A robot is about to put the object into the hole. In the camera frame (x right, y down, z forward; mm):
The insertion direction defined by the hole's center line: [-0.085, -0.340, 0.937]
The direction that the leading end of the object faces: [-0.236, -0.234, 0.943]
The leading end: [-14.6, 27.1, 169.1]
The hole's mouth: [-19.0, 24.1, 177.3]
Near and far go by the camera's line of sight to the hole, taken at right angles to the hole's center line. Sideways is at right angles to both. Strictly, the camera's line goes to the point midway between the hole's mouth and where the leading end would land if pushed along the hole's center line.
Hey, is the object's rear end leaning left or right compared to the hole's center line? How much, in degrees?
right, 9°
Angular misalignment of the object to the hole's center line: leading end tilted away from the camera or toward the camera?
away
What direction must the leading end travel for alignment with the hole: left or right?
left
